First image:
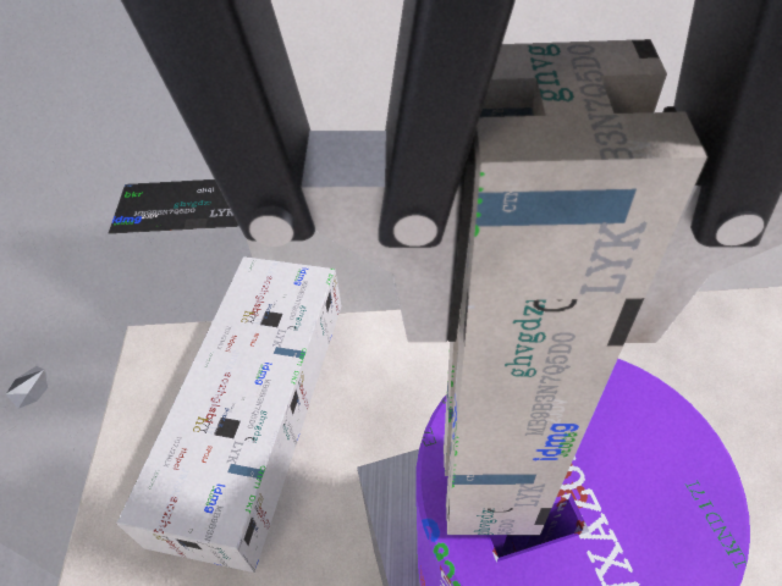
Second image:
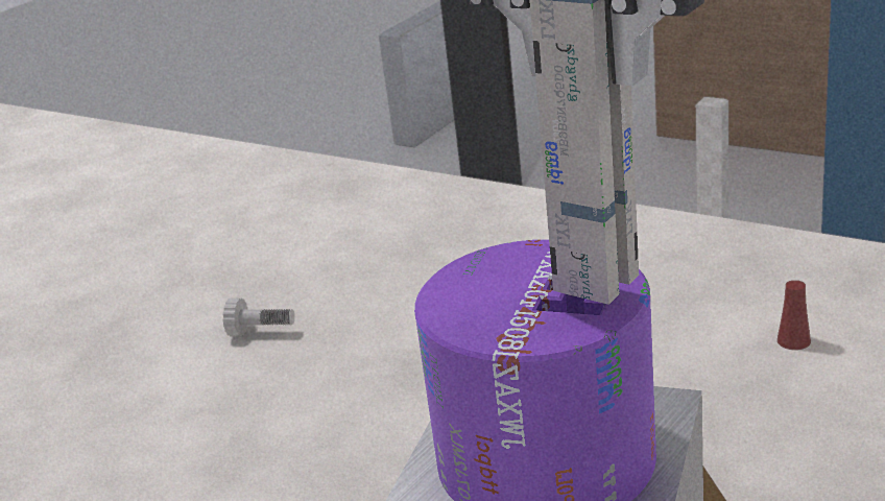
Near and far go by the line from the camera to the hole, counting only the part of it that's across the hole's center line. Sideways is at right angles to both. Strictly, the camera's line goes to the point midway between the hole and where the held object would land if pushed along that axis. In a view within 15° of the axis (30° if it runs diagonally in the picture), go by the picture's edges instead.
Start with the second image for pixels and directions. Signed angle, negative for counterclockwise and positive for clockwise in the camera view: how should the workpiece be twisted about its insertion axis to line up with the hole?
-17°

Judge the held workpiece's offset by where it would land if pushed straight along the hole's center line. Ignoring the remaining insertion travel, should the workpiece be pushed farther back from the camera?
Yes.

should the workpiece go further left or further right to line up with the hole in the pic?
further left

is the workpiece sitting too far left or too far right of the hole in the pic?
too far right
